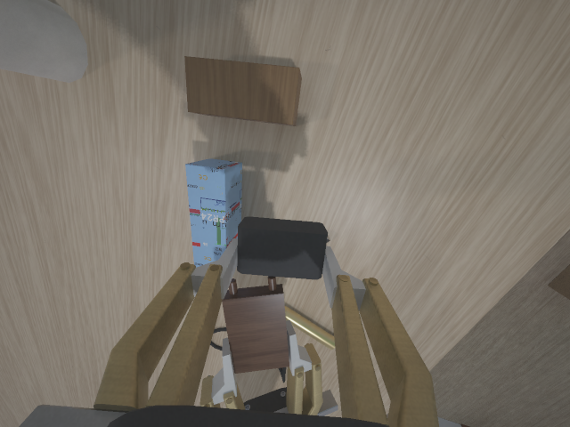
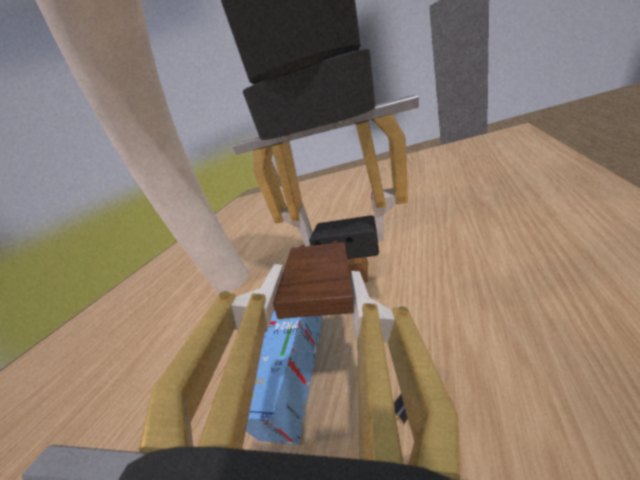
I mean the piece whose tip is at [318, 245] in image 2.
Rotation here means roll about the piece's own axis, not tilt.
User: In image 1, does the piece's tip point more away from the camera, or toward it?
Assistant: Toward
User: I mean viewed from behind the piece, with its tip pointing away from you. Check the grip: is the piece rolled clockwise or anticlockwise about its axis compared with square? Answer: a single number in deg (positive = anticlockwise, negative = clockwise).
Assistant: 12.1
